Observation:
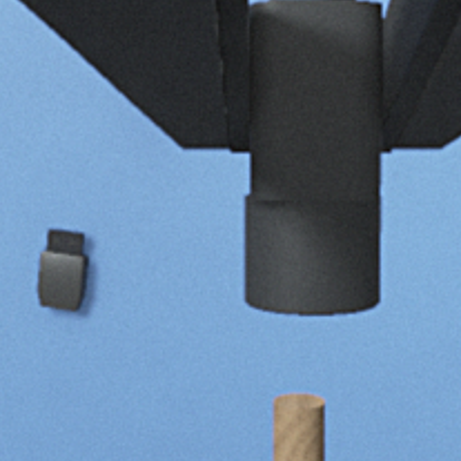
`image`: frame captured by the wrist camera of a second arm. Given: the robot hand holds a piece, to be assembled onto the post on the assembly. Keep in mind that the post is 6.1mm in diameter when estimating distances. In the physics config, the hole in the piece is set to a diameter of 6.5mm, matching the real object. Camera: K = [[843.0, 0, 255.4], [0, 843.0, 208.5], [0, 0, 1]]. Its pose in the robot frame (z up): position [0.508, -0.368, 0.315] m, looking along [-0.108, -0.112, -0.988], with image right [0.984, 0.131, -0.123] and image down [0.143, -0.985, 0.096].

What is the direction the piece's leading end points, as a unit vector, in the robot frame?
[0.13, -0.99, 0.02]

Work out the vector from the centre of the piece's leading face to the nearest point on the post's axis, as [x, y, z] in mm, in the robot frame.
[-1.4, -0.2, 0.3]

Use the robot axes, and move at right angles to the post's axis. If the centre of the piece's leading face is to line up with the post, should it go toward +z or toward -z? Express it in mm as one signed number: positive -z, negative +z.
-0.3

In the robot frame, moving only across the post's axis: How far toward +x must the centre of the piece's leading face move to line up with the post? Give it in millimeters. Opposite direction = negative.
-1.4

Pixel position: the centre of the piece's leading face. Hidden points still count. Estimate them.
(311, 302)

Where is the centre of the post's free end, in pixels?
(299, 400)

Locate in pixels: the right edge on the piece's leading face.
(380, 303)

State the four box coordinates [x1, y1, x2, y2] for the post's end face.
[273, 393, 325, 408]

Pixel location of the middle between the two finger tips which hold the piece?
(310, 108)

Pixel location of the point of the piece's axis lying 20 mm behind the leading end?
(312, 129)

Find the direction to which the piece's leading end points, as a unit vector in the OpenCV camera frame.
[0.00, 1.00, 0.08]

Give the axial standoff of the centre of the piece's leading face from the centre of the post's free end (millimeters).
11.6

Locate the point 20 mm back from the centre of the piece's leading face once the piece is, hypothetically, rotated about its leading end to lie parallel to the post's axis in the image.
(312, 129)

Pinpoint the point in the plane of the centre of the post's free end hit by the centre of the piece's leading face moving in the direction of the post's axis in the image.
(311, 400)
